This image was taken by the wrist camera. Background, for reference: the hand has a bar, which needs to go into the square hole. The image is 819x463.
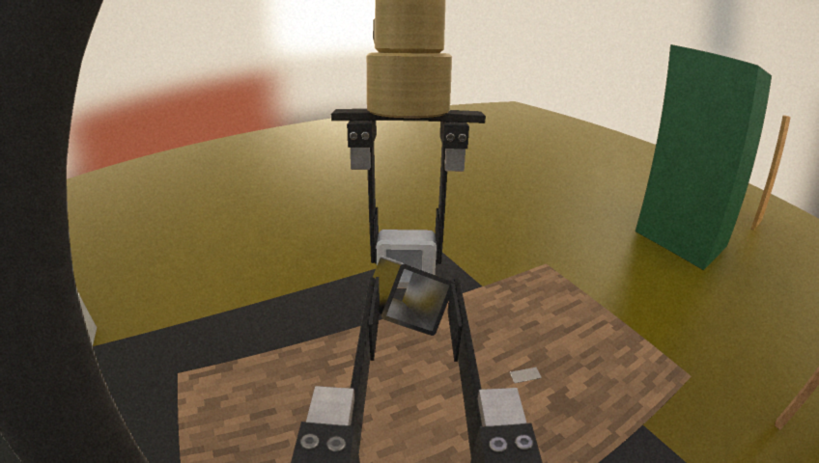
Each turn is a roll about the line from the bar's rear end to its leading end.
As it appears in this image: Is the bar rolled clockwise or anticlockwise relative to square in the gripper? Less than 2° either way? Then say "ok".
clockwise

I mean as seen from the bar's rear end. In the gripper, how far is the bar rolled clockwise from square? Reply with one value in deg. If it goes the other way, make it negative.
20

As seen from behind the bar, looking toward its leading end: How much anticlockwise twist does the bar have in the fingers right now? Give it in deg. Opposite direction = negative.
-20

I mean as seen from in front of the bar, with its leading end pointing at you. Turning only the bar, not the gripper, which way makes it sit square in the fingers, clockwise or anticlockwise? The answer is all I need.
clockwise

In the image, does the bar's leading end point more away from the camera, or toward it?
away
